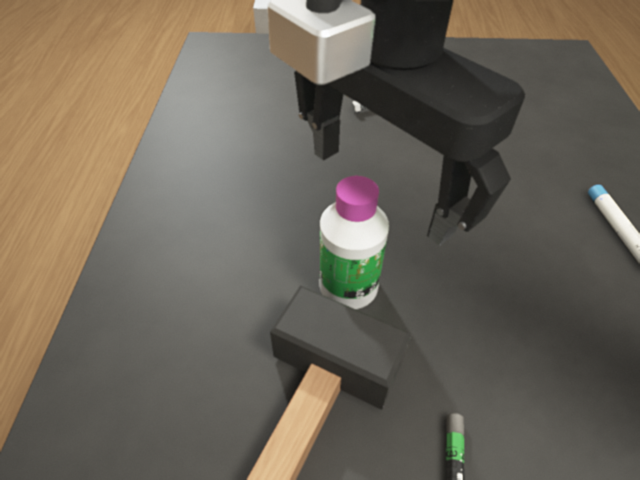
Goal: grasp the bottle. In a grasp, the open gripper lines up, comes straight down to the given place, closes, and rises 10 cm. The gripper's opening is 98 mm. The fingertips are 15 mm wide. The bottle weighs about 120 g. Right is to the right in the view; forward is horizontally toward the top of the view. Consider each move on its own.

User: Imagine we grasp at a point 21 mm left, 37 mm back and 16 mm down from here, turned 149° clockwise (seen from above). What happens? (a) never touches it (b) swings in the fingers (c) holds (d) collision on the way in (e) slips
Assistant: e

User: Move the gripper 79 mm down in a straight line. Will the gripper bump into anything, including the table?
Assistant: Yes.

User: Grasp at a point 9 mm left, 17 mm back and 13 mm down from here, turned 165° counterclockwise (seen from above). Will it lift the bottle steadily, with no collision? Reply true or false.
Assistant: true

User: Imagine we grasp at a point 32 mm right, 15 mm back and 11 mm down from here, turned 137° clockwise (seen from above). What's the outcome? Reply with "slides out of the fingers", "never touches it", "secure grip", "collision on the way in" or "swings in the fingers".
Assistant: collision on the way in

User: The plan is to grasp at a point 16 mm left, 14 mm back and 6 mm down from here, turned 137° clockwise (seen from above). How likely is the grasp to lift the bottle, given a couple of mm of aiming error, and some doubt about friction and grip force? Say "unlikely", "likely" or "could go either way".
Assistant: likely

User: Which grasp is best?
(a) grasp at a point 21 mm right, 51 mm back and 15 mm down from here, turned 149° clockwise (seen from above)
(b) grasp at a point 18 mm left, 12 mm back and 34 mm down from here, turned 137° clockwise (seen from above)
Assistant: (b)

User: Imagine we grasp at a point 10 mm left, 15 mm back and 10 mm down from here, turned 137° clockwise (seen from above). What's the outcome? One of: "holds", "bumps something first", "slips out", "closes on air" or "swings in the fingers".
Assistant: holds

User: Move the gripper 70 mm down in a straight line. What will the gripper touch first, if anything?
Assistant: The bottle

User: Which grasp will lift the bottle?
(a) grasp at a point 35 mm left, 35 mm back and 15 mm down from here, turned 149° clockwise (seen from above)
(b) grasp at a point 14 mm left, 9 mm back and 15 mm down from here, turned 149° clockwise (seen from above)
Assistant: (b)
